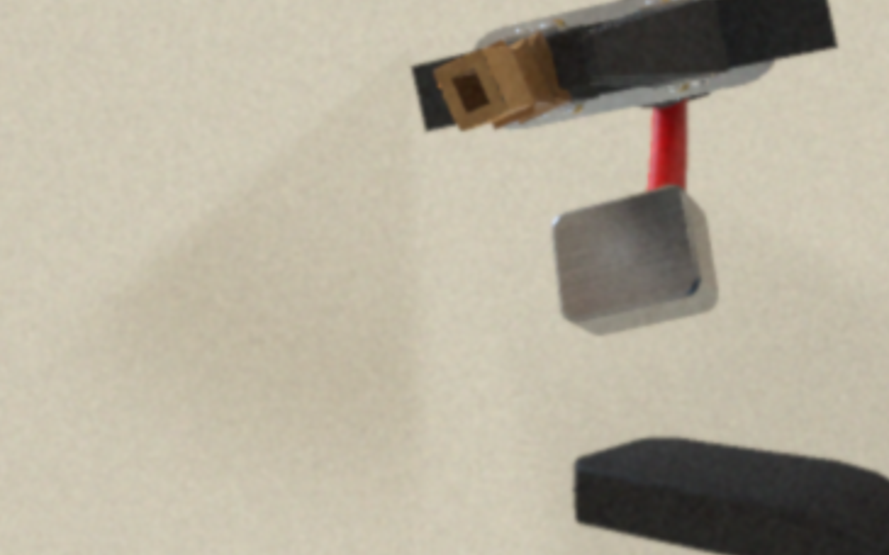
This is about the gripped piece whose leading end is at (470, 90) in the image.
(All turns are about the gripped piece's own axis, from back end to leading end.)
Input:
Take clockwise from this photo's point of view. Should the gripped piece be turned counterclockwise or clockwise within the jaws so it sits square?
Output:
Clockwise
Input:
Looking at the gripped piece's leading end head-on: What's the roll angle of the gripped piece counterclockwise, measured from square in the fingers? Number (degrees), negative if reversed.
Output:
12.1
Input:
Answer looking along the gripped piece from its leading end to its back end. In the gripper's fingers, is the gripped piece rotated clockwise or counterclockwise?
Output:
Counterclockwise
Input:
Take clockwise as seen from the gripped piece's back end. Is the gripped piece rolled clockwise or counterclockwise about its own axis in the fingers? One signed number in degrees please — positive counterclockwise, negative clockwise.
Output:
-12.1
